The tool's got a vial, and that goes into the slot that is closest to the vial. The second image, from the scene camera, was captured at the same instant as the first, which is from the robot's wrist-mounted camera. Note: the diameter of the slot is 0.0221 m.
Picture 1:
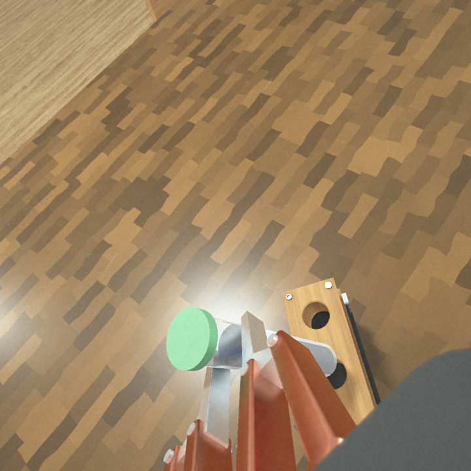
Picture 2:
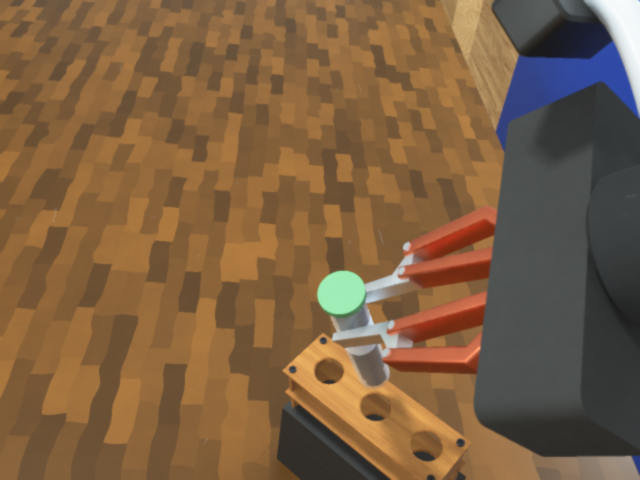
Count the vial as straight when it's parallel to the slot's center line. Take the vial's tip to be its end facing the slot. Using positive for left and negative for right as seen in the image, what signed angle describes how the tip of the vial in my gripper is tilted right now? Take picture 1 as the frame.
-15°
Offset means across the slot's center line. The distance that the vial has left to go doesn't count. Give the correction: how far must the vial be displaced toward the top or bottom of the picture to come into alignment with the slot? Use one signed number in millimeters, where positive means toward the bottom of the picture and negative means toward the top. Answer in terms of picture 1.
+4.8 mm
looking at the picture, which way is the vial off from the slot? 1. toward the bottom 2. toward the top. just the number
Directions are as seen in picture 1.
2
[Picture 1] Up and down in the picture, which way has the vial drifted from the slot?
Up
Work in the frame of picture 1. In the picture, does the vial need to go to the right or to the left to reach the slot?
It needs to go to the left.
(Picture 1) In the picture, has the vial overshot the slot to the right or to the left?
It has overshot to the right.
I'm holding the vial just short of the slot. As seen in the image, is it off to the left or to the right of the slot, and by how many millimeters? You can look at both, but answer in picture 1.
To the right, 1.3 mm
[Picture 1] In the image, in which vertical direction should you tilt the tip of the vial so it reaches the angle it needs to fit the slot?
Down
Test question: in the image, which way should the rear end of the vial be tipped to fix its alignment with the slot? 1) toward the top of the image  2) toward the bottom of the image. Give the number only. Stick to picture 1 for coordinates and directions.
1
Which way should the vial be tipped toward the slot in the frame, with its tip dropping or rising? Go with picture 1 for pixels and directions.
dropping
